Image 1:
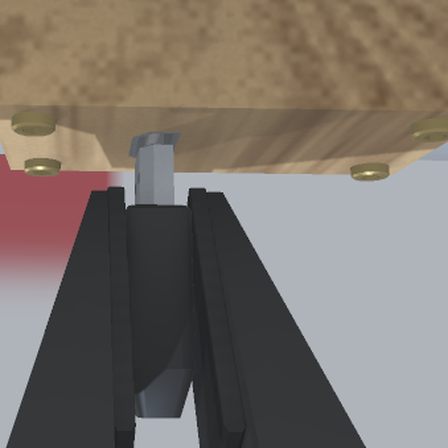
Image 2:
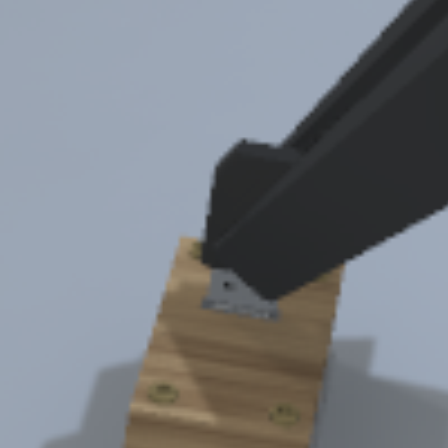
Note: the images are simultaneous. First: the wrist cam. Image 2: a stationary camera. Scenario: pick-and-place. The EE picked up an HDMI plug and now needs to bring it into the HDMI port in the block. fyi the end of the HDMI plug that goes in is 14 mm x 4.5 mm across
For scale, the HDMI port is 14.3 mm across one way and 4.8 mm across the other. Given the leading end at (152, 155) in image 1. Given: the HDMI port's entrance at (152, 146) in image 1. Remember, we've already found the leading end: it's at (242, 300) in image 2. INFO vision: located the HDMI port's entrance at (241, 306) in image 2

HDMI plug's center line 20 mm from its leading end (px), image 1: (154, 295)
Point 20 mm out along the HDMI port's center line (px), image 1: (154, 285)
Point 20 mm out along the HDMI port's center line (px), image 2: (255, 223)
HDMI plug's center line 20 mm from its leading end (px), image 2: (256, 217)
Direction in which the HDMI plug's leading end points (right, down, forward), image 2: [-0.20, 0.88, 0.42]
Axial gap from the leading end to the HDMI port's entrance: 1.3 mm
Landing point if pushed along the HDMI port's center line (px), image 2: (241, 306)
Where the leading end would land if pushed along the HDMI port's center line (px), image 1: (152, 146)
